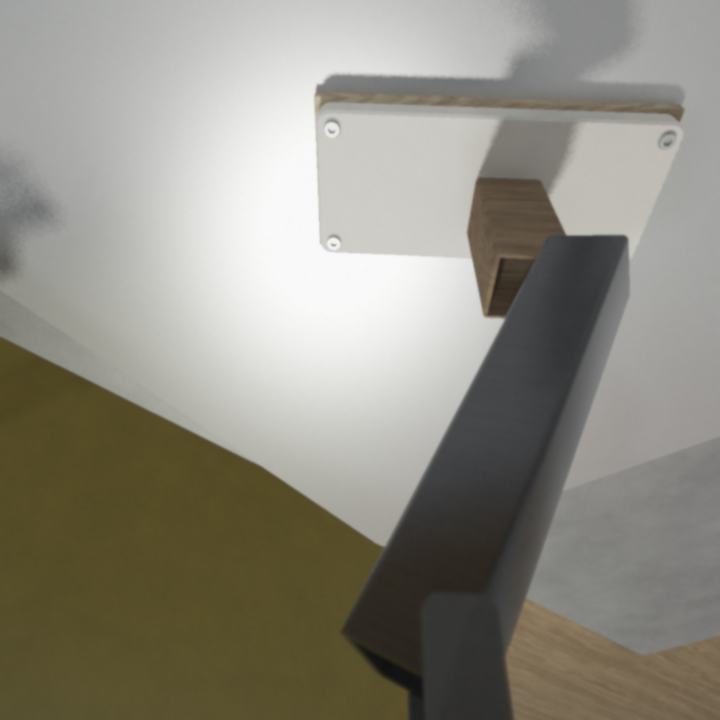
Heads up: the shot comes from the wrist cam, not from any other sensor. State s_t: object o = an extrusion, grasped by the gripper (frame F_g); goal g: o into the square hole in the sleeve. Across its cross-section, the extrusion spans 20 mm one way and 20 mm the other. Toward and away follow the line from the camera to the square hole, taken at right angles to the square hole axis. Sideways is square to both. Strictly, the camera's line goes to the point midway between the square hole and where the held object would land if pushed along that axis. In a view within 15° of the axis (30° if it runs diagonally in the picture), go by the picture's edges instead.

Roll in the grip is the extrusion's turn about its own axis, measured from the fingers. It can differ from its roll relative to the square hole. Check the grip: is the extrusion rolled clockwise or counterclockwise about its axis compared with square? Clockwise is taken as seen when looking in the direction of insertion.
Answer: Counterclockwise
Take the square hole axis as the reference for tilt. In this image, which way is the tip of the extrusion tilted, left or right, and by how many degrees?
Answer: Right, 27.2 degrees
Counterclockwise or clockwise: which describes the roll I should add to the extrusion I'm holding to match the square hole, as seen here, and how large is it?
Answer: Clockwise, 20.7°.
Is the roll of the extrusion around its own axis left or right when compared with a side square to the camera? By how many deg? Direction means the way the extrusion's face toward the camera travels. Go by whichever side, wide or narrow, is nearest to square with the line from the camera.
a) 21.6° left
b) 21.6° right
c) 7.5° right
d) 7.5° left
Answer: a
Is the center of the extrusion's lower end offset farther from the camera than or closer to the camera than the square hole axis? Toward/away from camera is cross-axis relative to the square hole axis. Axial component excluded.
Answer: Closer
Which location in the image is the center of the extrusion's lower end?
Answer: [588, 267]
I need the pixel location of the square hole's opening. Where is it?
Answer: [528, 289]
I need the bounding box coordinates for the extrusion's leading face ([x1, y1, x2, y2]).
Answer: [546, 234, 630, 298]
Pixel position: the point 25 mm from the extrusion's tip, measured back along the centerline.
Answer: [561, 328]
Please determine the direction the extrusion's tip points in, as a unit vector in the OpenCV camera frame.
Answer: [0.49, -0.69, 0.54]
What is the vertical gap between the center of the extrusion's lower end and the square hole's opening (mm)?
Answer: 5.8
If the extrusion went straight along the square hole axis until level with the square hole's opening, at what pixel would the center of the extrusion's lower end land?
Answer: [582, 255]
